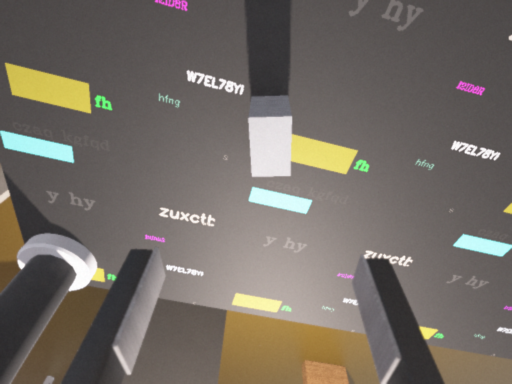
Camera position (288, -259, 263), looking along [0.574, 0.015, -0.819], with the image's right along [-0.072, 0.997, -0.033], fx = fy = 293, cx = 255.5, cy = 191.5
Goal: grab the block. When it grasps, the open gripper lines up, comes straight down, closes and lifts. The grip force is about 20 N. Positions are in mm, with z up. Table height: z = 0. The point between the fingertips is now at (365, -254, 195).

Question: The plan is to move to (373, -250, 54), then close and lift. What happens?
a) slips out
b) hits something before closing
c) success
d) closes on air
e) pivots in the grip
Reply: d

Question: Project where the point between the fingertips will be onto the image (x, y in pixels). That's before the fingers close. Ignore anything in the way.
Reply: (268, 125)

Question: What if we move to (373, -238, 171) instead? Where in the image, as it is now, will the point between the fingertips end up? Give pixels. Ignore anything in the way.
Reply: (296, 235)

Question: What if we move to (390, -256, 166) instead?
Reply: (251, 252)

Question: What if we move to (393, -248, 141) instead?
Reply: (268, 223)

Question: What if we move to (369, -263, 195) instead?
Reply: (233, 270)
